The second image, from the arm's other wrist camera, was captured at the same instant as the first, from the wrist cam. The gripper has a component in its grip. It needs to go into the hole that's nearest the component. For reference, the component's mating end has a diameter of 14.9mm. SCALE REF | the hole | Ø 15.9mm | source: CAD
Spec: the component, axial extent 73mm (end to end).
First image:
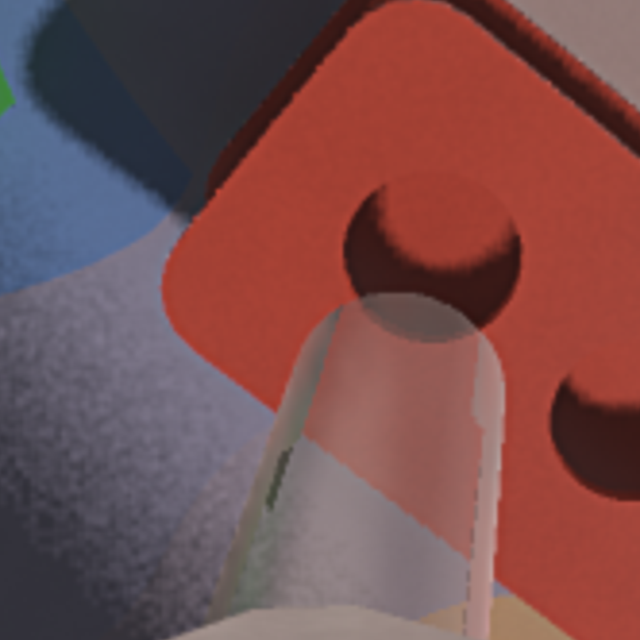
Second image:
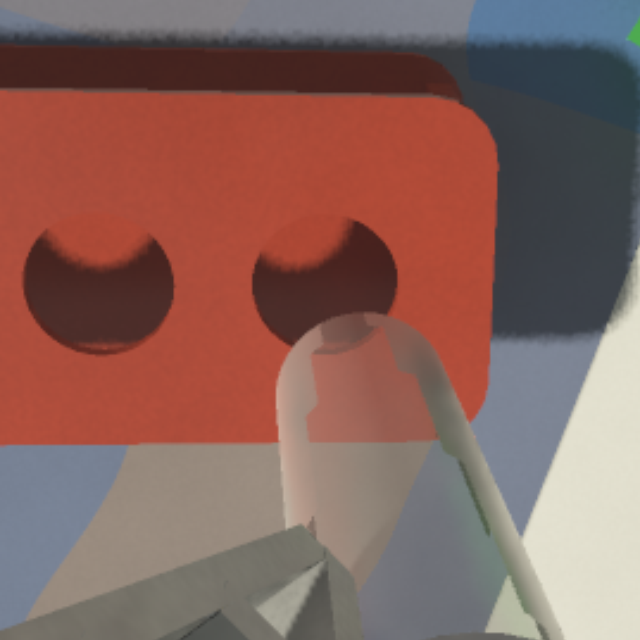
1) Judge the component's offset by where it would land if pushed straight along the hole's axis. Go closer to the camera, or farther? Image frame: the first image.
Farther.

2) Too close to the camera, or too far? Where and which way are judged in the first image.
Too close.

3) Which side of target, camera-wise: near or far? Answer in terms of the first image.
Near.

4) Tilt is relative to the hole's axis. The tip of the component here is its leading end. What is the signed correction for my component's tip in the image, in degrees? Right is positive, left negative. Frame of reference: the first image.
-2.9°

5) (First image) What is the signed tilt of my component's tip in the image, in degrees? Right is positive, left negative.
2.9°

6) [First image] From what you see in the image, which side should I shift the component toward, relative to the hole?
The right

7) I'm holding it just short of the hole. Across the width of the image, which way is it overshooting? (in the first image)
To the left.
